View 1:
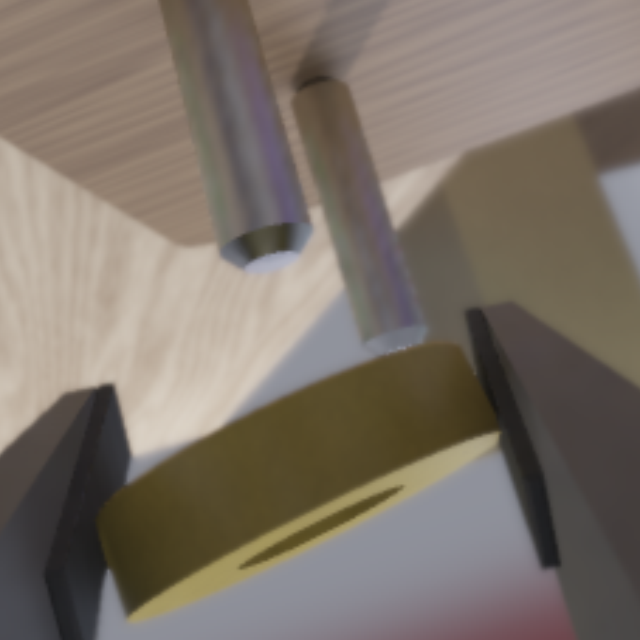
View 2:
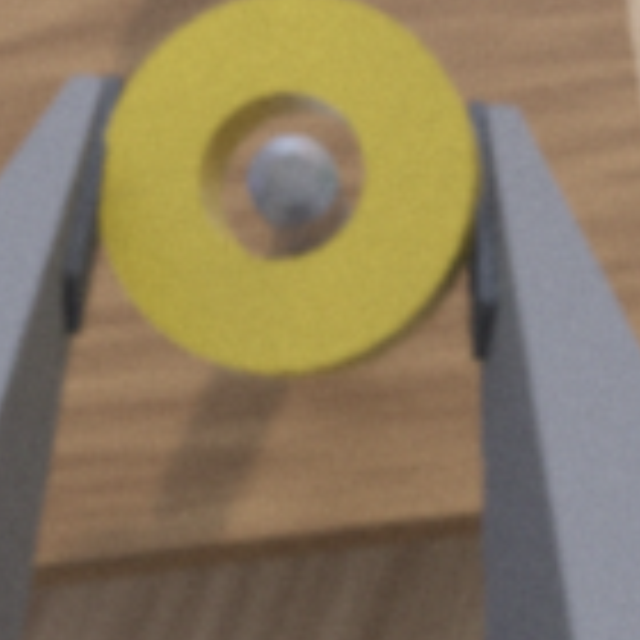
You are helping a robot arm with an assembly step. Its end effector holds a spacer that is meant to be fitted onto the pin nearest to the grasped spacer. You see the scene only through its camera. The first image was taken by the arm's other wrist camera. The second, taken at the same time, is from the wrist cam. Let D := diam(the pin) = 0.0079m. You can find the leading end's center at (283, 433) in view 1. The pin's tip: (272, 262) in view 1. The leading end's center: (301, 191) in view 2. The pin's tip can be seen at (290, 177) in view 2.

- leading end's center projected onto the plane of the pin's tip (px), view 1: (240, 260)
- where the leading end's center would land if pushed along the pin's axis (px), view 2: (312, 214)
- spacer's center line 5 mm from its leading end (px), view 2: (286, 179)
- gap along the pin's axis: 1.3 cm
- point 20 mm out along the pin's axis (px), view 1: (342, 532)
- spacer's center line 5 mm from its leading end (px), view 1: (312, 503)
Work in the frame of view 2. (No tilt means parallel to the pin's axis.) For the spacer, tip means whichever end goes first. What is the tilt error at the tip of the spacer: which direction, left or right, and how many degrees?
Right, 9°
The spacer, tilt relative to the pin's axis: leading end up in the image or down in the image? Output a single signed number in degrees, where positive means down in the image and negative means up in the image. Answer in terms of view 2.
2
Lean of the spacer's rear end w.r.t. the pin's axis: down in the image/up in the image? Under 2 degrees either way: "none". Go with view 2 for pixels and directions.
up
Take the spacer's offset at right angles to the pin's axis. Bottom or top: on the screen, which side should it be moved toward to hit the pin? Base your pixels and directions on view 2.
top
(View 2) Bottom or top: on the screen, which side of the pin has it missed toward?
bottom
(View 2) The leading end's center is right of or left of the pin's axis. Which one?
right
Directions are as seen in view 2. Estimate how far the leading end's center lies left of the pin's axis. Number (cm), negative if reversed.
-0.2
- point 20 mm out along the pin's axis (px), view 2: (268, 135)
